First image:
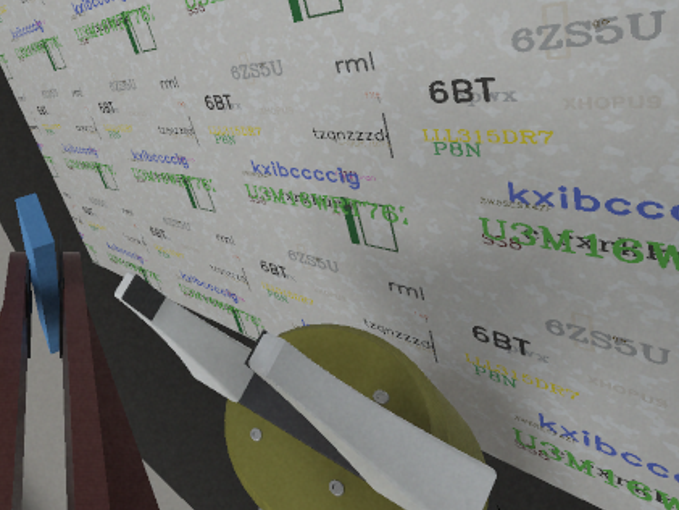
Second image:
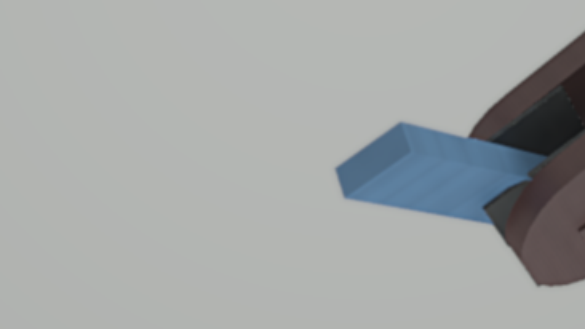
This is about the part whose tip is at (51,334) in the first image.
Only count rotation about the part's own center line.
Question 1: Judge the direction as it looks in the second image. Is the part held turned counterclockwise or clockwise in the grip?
Clockwise
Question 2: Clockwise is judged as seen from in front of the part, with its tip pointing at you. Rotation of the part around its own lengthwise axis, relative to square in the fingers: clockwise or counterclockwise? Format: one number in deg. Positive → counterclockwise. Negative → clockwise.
-18
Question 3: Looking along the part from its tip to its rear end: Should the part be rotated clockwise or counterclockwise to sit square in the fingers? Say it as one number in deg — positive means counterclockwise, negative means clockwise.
18
